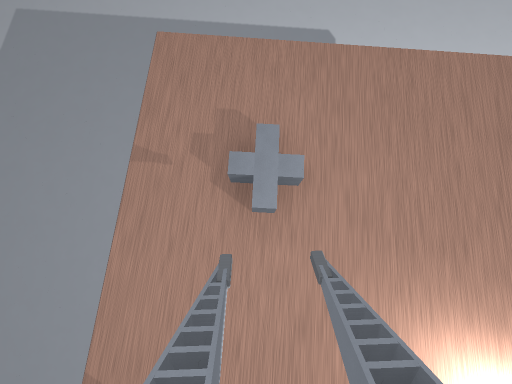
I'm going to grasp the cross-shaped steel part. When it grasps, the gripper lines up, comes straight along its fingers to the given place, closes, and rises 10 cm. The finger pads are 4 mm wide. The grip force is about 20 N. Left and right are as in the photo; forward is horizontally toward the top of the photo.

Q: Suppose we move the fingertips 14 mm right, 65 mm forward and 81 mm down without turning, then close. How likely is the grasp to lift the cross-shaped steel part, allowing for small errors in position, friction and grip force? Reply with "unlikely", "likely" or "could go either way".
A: unlikely

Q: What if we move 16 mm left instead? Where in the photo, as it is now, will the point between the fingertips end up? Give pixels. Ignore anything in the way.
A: (247, 256)

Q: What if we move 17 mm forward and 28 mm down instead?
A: (268, 231)
